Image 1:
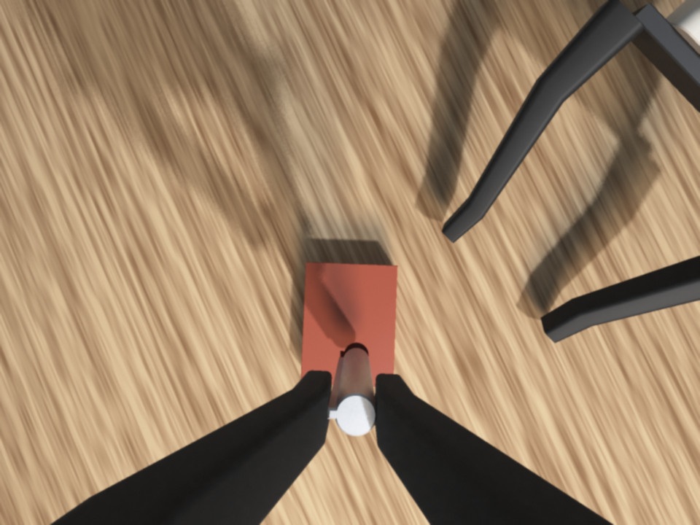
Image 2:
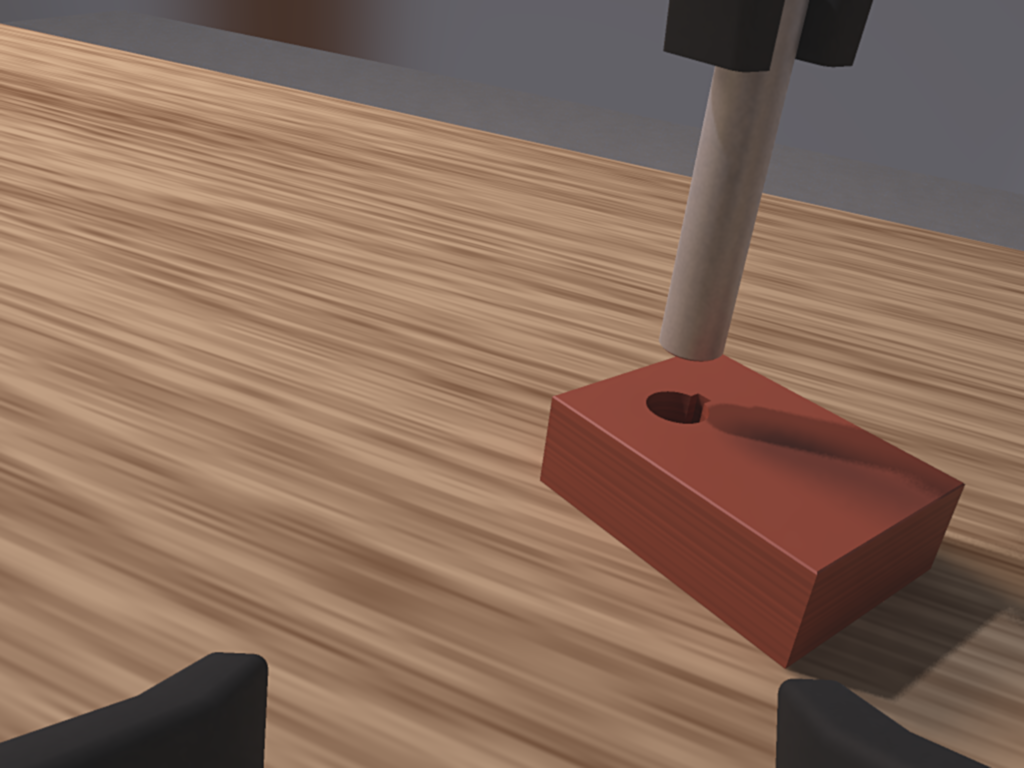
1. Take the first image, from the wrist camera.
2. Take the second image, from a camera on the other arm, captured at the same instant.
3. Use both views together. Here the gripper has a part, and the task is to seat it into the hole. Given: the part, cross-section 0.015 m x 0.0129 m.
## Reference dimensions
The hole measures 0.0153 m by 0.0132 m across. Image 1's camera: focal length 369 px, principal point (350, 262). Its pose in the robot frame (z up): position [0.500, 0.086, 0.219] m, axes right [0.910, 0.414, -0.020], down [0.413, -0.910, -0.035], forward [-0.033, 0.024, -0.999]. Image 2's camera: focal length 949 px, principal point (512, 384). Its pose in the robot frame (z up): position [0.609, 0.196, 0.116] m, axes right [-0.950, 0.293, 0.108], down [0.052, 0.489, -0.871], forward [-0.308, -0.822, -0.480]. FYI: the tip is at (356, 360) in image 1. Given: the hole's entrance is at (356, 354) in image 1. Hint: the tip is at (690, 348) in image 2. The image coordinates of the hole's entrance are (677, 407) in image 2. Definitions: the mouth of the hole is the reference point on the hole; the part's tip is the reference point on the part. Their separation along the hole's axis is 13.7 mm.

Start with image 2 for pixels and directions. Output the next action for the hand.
It's lined up and straight, so guide it straight in.
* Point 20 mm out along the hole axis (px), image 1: (356, 363)
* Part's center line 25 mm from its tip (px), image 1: (356, 374)
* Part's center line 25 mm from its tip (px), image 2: (717, 229)
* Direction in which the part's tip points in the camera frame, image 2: [-0.11, 0.87, 0.48]
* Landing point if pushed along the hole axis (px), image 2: (677, 407)
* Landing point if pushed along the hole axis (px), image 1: (356, 355)
